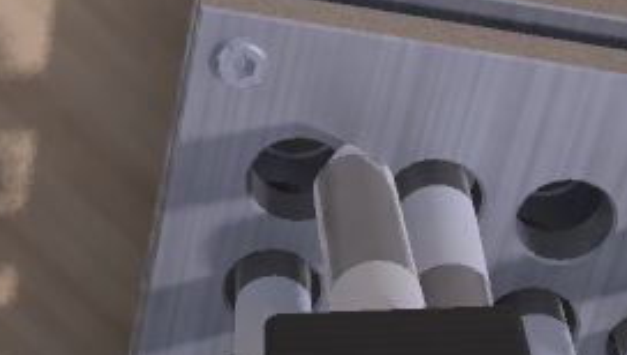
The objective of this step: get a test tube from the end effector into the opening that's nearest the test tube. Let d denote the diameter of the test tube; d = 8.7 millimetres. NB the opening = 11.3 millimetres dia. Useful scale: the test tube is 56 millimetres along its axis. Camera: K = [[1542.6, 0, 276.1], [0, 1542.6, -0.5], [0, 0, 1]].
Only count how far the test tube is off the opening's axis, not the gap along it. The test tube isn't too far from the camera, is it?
No, it isn't.
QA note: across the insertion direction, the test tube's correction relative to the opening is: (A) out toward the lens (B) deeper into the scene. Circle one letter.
B
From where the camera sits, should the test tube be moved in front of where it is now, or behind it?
behind
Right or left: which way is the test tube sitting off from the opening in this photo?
right
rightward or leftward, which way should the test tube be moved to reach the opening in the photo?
leftward
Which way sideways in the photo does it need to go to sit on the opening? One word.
left
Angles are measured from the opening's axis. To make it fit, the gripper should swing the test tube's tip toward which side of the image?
Right
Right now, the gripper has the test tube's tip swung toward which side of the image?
Left
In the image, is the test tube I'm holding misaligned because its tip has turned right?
No
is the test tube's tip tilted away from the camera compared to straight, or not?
yes
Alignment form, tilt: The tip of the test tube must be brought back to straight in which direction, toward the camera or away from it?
The tip must be brought back 3.9° toward the camera.
